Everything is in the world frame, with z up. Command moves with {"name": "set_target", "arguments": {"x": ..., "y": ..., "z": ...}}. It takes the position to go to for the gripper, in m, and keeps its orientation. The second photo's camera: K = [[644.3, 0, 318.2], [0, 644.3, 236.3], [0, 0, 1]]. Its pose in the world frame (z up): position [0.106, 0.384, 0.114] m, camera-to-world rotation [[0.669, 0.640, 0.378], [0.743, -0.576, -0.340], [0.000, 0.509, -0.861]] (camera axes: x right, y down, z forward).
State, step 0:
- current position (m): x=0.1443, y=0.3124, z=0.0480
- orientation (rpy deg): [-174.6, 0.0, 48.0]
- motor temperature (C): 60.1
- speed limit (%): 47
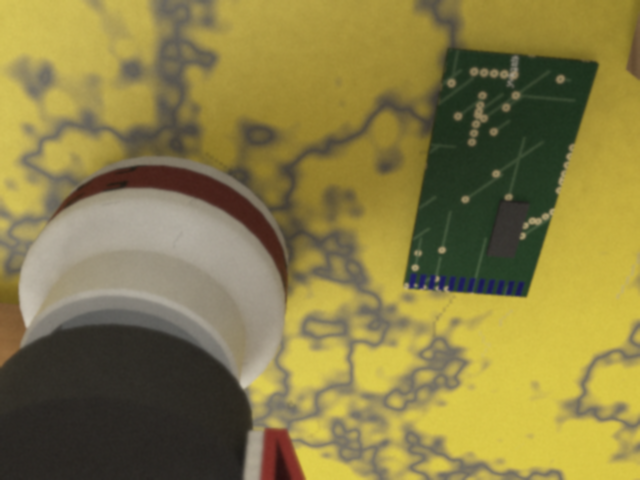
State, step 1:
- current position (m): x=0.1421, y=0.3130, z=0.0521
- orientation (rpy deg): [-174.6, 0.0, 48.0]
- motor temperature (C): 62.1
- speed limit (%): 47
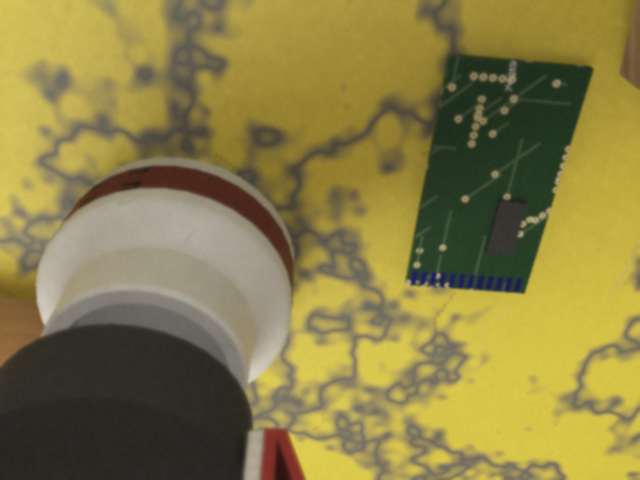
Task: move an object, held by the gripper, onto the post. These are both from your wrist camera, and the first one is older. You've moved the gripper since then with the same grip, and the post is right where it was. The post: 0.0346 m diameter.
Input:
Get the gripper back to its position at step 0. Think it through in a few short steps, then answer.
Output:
Now at x=0.1421, y=0.3130, z=0.0521
Move by x=0.0022, y=-0.0006, z=-0.0041
x: 0.1421 + 0.0022 = 0.1443
y: 0.3130 - 0.0006 = 0.3124
z: 0.0521 - 0.0041 = 0.0480
Final answer: {"name": "set_target", "arguments": {"x": 0.1443, "y": 0.3124, "z": 0.0480}}
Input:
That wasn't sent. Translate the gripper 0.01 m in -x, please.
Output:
{"name": "set_target", "arguments": {"x": 0.1321, "y": 0.3130, "z": 0.0521}}
